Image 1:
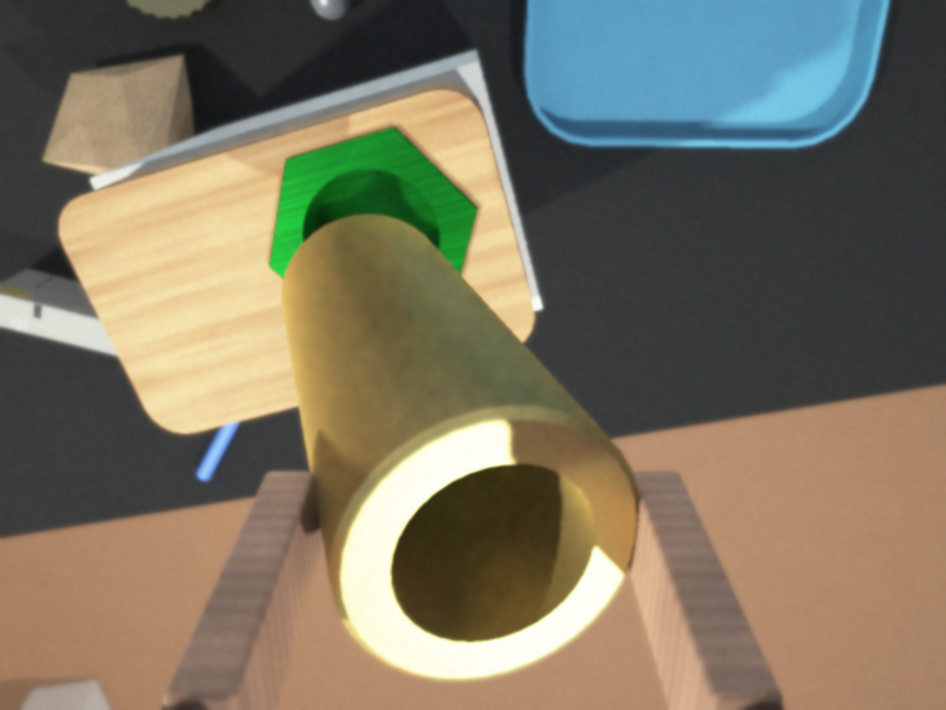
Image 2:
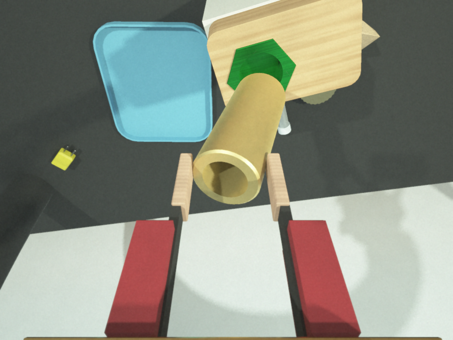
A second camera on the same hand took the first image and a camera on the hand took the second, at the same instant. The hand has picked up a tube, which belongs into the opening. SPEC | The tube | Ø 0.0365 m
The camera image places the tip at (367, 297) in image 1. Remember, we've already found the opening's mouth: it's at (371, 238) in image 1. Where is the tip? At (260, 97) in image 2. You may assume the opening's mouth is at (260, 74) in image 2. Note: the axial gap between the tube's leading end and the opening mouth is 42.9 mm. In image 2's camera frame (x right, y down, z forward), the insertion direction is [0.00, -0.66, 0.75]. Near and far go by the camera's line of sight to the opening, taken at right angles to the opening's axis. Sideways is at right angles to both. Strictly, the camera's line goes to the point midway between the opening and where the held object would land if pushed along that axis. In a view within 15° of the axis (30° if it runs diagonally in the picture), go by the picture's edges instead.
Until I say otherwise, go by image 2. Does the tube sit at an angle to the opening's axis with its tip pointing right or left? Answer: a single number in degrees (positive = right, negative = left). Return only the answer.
16

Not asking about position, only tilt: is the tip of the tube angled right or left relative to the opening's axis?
right

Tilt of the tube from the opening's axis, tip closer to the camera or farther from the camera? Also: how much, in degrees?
farther, 4°

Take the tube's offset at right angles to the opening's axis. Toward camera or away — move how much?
2.9 mm away from the camera.

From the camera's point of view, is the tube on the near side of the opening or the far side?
The near side.
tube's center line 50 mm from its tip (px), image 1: (417, 397)
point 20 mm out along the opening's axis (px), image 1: (361, 259)
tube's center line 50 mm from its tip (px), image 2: (244, 135)
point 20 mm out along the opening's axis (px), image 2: (263, 85)
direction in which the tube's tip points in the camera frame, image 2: [0.28, -0.64, 0.72]
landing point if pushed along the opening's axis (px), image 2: (255, 72)
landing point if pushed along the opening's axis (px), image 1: (388, 245)

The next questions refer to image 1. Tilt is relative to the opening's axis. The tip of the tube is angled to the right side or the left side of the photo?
It is angled to the left side.

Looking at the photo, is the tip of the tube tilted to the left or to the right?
To the left.
